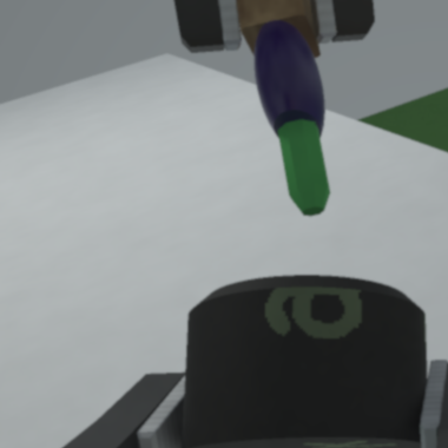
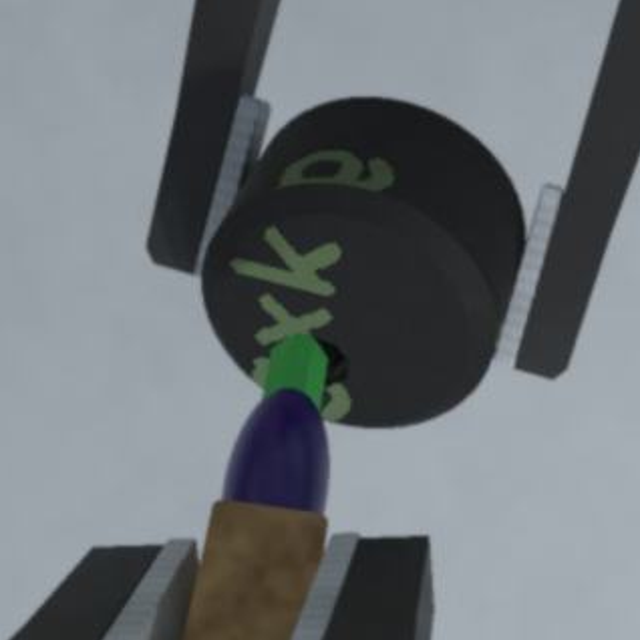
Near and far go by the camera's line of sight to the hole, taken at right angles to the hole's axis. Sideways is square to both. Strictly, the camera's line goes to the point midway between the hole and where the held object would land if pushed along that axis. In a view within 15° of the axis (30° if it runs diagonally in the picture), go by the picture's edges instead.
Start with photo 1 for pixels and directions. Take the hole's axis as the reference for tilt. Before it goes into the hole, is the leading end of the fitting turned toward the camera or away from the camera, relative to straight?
toward
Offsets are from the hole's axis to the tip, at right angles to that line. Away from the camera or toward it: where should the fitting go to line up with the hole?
Away from it
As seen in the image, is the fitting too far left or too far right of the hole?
Too far left
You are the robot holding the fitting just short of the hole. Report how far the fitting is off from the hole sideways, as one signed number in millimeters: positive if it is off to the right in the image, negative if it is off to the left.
-2.2 mm
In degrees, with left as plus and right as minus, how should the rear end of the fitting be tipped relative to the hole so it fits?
-10°
